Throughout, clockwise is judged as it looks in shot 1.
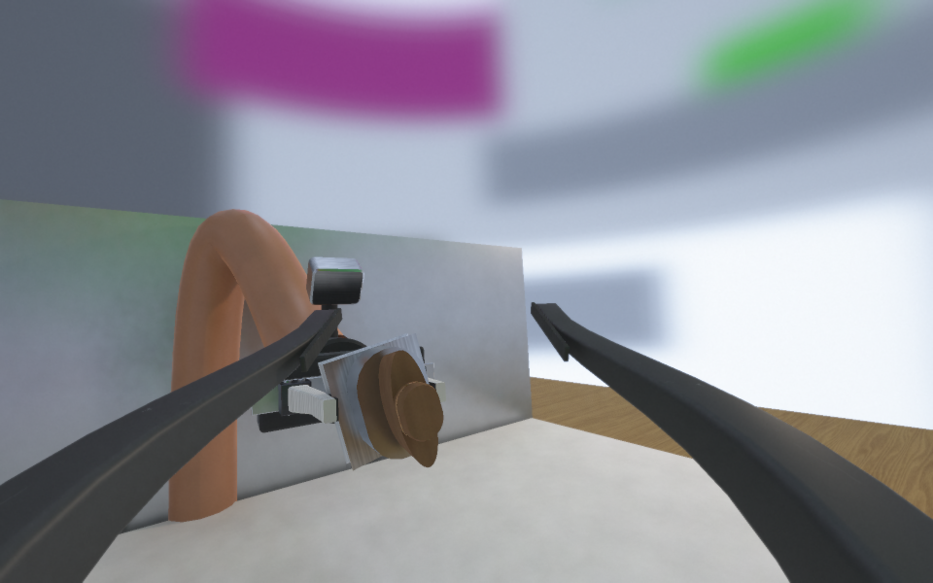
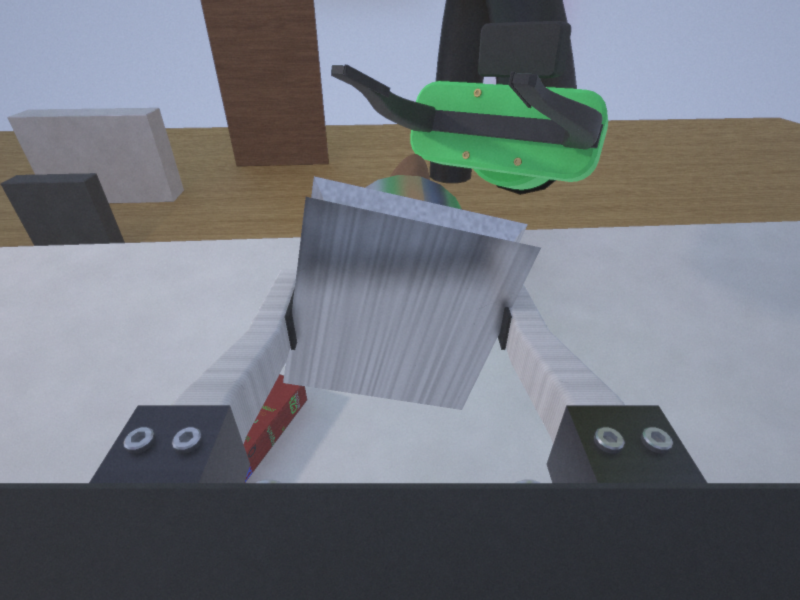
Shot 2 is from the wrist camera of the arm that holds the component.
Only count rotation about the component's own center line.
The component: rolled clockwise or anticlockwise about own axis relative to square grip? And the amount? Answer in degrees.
Anticlockwise, 14 degrees
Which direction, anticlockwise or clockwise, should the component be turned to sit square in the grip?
Clockwise
